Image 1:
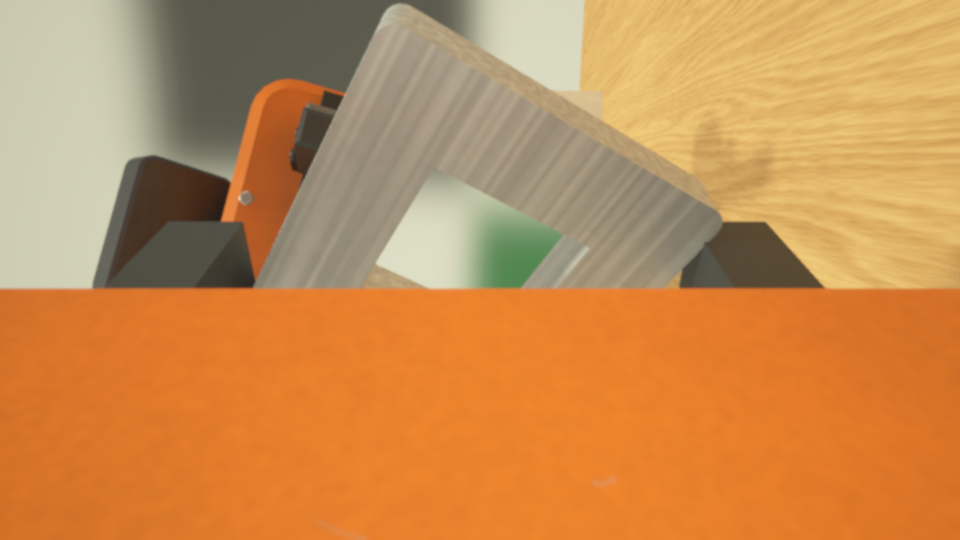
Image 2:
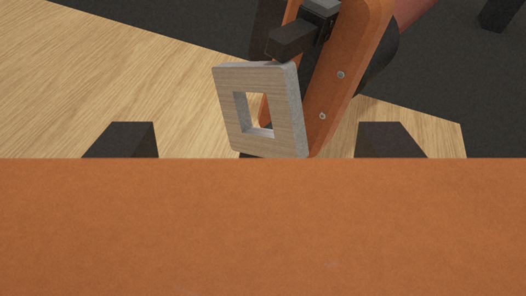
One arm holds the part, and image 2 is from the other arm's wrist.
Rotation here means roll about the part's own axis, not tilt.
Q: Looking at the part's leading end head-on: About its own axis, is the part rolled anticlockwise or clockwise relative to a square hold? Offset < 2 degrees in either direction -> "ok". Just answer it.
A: anticlockwise
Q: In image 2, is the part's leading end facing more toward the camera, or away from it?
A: toward
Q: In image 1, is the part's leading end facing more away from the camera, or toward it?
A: away
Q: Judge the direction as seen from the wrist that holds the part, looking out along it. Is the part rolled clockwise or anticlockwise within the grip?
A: clockwise
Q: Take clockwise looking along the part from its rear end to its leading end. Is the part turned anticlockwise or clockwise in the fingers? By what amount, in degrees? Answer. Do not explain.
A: 31 degrees clockwise
